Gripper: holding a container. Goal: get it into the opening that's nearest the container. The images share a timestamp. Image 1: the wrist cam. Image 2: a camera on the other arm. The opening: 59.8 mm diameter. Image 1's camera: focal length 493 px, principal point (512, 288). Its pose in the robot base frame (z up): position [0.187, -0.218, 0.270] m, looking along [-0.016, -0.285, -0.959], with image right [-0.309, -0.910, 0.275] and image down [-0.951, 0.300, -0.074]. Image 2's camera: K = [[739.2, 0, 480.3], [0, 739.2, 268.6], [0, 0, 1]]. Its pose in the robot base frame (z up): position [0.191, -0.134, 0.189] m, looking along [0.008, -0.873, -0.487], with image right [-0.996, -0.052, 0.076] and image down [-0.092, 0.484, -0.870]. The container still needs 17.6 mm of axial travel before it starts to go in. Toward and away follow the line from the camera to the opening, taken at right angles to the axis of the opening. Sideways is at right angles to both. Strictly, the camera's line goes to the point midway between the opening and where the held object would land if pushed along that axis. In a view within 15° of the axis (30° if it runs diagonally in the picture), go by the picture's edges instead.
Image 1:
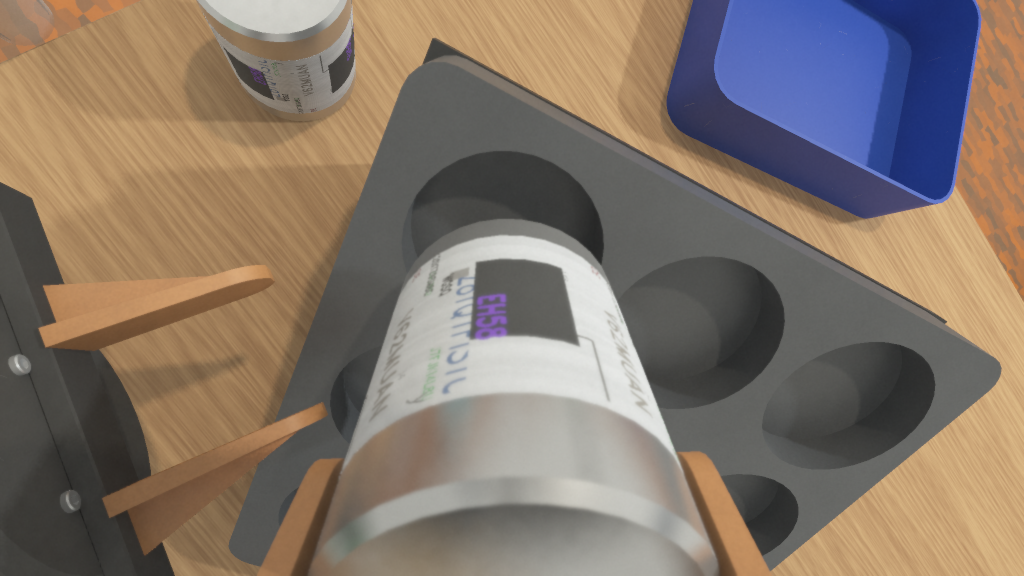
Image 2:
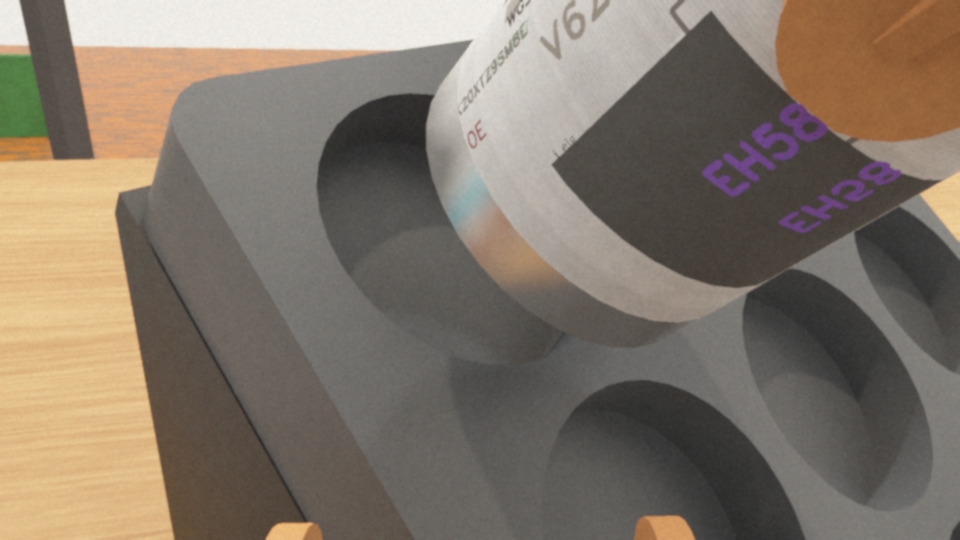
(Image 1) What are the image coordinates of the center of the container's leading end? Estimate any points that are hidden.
(506, 314)
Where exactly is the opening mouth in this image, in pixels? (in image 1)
(503, 252)
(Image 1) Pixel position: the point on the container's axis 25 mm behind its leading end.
(507, 373)
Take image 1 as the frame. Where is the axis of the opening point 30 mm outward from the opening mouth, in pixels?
(503, 302)
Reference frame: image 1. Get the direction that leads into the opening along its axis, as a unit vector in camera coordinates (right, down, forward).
[-0.02, -0.47, 0.88]
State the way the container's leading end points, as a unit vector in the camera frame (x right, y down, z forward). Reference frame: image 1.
[-0.02, -0.51, 0.86]
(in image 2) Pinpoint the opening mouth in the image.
(470, 217)
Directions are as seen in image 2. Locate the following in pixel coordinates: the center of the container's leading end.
(569, 197)
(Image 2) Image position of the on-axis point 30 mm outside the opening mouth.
(559, 116)
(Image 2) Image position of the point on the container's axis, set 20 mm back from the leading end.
(647, 128)
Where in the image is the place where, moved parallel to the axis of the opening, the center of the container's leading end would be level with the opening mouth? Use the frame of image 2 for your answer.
(517, 248)
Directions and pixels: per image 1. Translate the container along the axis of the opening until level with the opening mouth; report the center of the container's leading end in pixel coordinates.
(506, 284)
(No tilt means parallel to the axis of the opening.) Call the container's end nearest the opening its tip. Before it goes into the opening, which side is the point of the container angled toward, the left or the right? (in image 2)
It's angled toward the left.
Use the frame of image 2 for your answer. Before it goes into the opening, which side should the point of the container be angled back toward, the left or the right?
It should be angled back toward the right.
